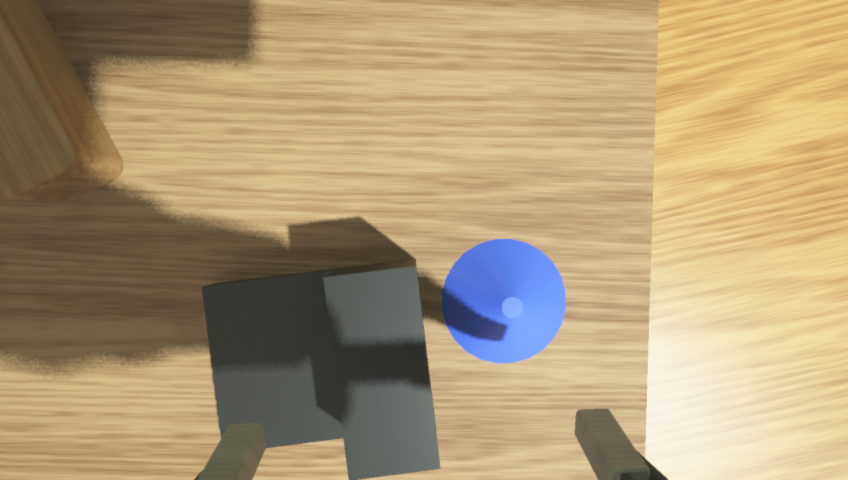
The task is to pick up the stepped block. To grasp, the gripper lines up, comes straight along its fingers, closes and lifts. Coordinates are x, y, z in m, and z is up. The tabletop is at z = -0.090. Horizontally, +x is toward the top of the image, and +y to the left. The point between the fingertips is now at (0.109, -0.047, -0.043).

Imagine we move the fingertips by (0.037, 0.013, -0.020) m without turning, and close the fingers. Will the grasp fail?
No
